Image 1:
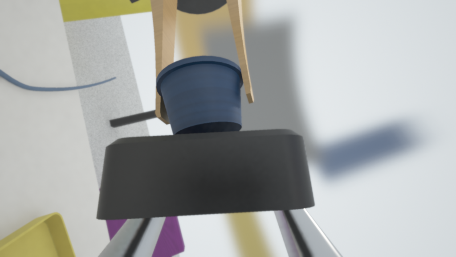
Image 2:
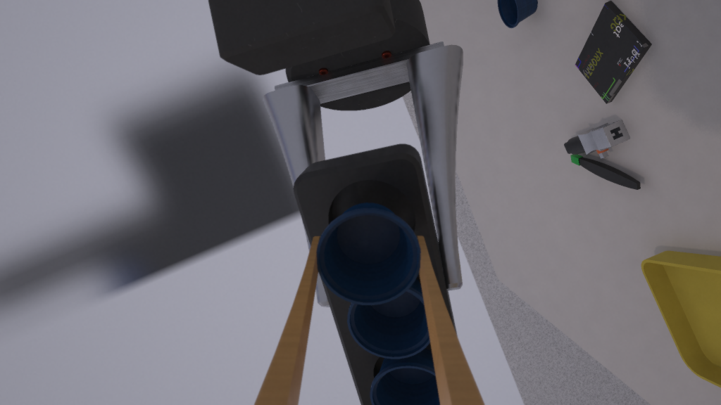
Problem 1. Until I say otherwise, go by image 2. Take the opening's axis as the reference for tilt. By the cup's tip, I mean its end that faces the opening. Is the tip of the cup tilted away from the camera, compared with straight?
Yes

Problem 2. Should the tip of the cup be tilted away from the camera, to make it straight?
No

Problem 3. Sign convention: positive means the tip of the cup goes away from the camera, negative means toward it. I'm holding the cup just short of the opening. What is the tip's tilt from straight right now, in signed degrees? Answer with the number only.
4

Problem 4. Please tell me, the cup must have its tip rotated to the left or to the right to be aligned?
To the right.

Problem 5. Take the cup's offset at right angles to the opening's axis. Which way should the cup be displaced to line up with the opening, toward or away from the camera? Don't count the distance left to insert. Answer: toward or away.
toward

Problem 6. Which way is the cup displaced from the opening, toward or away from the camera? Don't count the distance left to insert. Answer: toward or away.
away

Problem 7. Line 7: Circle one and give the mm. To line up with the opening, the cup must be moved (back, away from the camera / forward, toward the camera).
Forward, toward the camera, 3 mm
